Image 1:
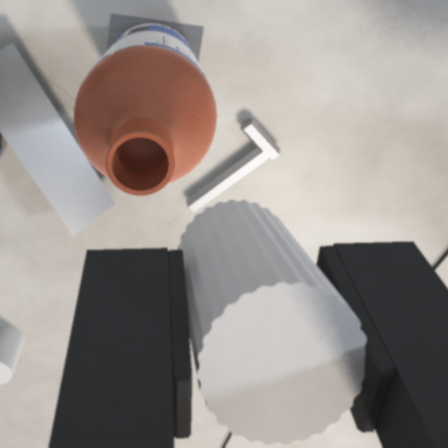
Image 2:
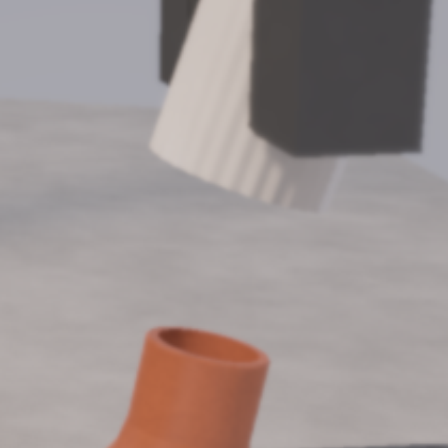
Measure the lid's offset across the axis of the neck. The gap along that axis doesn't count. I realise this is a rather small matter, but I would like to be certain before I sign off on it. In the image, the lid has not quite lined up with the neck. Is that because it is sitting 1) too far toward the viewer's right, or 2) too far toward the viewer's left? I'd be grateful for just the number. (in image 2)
2

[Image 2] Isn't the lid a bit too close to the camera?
Yes

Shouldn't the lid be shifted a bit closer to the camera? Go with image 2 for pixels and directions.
No

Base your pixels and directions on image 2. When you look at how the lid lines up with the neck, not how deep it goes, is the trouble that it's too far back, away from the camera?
No

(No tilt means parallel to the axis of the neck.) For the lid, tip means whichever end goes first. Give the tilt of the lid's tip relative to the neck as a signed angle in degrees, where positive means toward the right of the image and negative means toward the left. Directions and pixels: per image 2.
-7°

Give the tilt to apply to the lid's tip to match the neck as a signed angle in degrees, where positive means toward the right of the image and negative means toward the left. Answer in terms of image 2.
+7°

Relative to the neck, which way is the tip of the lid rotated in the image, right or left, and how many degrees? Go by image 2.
Left, 7 degrees
